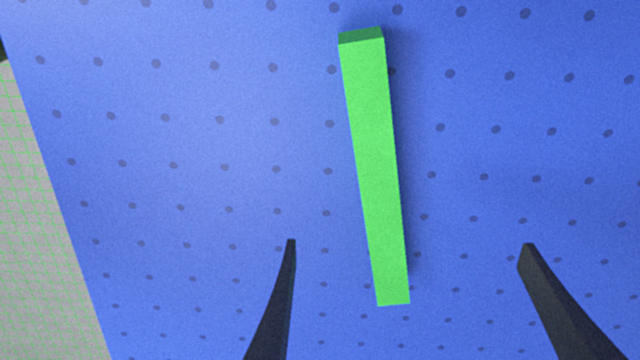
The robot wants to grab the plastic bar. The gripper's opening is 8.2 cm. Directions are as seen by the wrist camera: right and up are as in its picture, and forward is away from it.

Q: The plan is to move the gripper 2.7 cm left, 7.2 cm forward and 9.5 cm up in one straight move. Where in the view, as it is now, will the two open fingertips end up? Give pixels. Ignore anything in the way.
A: (252, 50) and (407, 51)

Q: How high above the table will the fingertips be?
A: -0.9 cm

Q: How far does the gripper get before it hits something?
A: About 11.3 cm
